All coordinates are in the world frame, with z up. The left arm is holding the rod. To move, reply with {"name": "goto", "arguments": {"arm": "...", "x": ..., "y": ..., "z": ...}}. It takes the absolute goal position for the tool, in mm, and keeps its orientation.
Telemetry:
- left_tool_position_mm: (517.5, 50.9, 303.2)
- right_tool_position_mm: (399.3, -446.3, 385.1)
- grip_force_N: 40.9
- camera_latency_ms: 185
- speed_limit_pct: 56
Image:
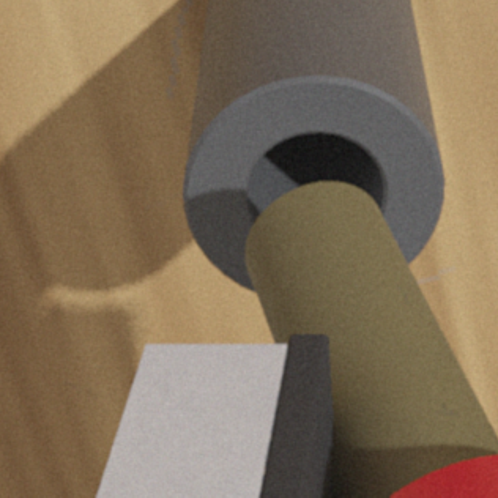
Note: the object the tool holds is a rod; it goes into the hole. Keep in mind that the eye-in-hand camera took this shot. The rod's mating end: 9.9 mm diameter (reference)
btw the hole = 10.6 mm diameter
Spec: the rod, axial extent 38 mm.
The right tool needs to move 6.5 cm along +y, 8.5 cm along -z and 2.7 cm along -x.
{"name": "goto", "arguments": {"arm": "right", "x": 372.3, "y": -381.3, "z": 300.1}}
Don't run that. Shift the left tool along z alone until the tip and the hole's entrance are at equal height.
{"name": "goto", "arguments": {"arm": "left", "x": 517.5, "y": 50.9, "z": 292.5}}
